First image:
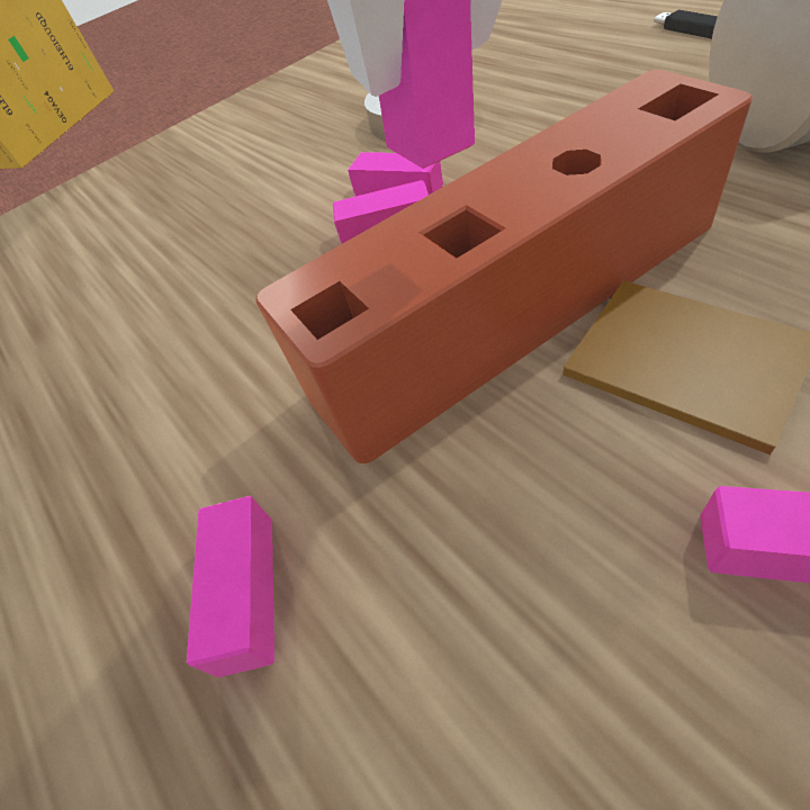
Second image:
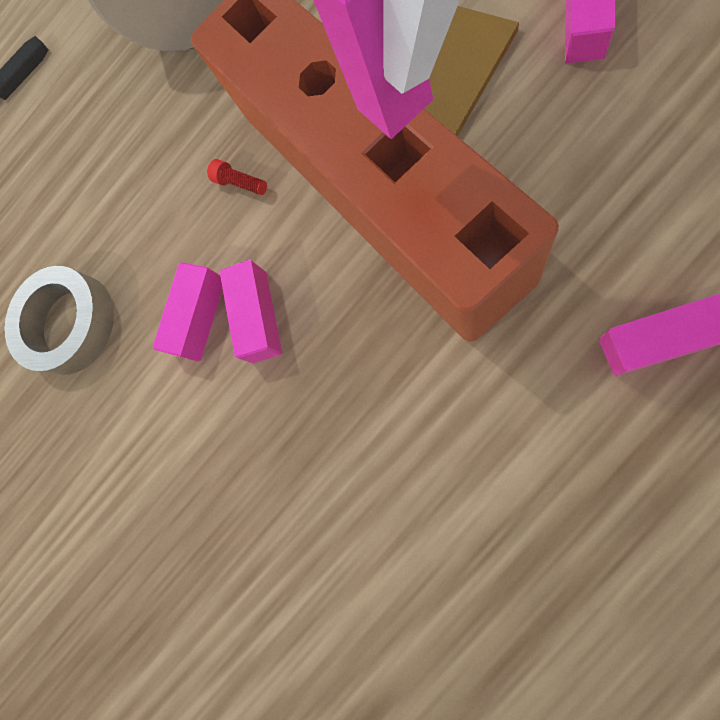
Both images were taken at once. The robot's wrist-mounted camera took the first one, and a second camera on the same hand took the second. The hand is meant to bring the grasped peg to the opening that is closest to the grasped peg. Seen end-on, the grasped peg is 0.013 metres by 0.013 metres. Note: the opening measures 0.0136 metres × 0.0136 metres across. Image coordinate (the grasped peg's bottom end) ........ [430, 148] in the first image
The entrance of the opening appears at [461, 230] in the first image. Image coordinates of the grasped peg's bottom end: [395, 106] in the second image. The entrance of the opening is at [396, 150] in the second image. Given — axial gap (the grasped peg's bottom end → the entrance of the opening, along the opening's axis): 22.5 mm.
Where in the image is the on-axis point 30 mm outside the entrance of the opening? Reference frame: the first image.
[446, 99]

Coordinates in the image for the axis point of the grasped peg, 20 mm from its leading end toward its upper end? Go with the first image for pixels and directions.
[419, 34]

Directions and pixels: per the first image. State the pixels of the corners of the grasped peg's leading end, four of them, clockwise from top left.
[391, 150], [436, 130], [470, 147], [423, 168]

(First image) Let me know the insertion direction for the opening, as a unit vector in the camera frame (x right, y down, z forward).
[0.18, 0.60, 0.78]

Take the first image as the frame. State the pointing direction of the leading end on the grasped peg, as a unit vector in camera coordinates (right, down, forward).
[0.13, 0.63, 0.77]

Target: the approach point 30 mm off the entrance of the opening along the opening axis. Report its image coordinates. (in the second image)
[373, 70]

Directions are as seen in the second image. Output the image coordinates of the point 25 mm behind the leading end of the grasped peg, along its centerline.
[366, 10]

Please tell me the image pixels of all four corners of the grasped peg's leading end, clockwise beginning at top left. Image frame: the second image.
[362, 110], [398, 76], [429, 102], [392, 137]

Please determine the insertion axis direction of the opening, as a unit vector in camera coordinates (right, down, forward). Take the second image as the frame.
[0.25, 0.17, 0.95]

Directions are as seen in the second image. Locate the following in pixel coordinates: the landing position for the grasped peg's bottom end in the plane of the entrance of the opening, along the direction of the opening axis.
[409, 161]

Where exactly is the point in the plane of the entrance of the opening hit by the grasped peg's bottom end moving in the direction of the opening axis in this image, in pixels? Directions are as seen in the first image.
[443, 241]

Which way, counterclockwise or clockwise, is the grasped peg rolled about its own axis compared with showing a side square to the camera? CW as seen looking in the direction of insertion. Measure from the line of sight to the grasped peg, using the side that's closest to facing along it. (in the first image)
Counterclockwise

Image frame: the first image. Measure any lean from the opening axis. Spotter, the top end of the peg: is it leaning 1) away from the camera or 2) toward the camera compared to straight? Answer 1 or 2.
1

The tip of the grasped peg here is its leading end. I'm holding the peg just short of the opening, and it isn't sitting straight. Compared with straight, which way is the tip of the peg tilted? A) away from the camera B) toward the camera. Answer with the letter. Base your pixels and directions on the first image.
B

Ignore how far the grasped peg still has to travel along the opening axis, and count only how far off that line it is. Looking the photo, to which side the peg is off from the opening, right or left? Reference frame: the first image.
Left

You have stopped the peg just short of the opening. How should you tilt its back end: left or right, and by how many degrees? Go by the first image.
Left, 3°

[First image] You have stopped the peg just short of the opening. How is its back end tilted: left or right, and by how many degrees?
Right, 3°

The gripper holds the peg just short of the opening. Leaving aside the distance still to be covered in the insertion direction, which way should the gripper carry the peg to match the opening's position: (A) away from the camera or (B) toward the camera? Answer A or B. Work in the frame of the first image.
A

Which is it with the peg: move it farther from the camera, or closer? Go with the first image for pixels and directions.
Move it farther from the camera, 3.0 mm.

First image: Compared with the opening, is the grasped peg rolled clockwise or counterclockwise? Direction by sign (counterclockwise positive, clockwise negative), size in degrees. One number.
-1

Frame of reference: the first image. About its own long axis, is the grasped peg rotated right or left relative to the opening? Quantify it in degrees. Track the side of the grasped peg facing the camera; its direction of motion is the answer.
Left, 1 deg
